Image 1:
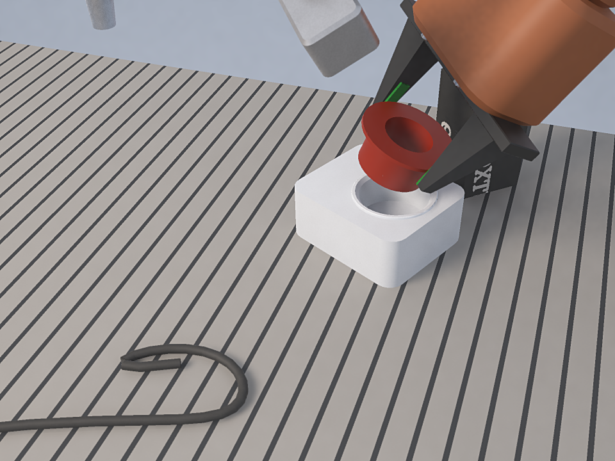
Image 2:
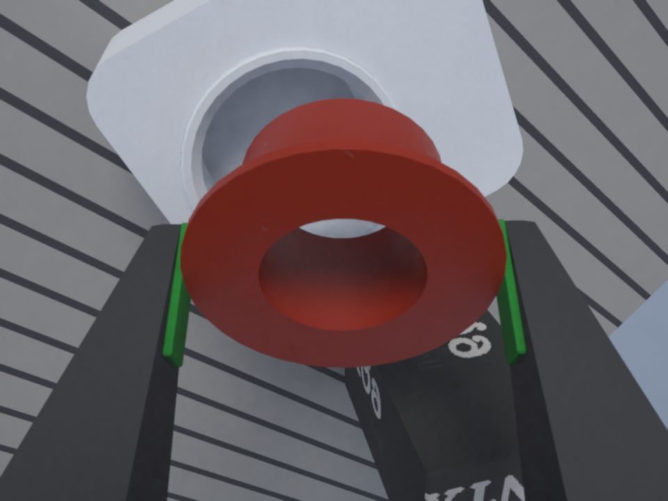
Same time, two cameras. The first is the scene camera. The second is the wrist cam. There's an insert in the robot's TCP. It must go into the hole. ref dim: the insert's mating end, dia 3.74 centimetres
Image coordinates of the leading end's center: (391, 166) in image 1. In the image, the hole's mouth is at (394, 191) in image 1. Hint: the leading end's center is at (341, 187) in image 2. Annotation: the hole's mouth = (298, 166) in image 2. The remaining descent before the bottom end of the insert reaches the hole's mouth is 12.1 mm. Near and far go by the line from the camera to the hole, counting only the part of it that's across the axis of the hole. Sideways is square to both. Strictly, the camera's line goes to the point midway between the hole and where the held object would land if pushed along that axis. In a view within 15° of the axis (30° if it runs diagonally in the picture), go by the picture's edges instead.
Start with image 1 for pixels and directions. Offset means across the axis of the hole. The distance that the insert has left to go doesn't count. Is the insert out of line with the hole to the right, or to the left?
left

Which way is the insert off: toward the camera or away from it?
Away from the camera, 5.4 mm.

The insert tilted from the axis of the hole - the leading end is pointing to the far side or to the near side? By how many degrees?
far side, 5°

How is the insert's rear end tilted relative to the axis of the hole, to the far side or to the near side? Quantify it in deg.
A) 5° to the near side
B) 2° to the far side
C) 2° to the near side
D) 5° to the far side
A

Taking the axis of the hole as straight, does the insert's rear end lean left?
no

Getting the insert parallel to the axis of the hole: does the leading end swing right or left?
right
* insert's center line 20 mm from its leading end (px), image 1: (406, 138)
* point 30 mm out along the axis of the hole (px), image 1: (397, 143)
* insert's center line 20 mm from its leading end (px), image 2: (342, 267)
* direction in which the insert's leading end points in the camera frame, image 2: [0.00, -0.72, 0.69]
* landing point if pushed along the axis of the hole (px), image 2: (326, 164)
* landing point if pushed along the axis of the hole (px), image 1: (390, 185)

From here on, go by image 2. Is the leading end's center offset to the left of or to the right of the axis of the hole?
right

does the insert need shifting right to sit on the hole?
no
